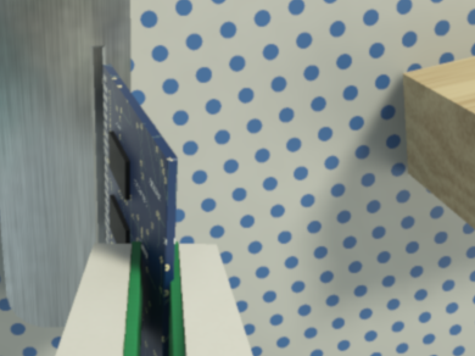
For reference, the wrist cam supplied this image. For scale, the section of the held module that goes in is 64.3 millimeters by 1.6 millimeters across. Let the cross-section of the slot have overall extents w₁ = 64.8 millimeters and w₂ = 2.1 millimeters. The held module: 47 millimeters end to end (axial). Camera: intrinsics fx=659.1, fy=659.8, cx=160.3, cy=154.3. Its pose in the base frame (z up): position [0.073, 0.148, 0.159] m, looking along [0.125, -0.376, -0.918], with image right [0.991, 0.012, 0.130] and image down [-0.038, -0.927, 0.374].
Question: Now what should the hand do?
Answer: Swing the held module's rear end 8 degrees left and 3 degrees closer to the camera, pivoting on its leading end. Shift the held module 1.1 mm left and 0.7 mm farther from the camera. Then push it straight in.
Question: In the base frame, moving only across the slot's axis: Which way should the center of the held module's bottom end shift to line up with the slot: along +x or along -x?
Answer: -x
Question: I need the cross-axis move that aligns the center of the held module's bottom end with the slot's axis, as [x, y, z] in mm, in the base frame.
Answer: [-1.0, -0.8, 0.0]
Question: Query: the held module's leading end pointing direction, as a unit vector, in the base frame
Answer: [-0.14, 0.04, -0.99]
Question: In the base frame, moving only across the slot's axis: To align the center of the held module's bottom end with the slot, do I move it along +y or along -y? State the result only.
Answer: -y
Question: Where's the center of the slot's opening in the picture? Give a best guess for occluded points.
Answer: (101, 180)
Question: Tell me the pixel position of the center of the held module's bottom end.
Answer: (108, 204)
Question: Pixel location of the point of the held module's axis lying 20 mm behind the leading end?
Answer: (129, 252)
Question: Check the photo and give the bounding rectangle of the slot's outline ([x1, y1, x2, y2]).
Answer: [93, 51, 107, 291]
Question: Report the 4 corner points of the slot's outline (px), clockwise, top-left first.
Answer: (93, 51), (102, 51), (107, 291), (99, 291)
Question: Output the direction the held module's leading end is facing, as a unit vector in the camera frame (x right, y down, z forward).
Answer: [-0.27, -0.40, 0.87]
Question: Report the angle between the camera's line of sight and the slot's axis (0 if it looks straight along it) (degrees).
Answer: 24
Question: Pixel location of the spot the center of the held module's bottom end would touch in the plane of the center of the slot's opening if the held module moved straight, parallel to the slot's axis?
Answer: (105, 177)
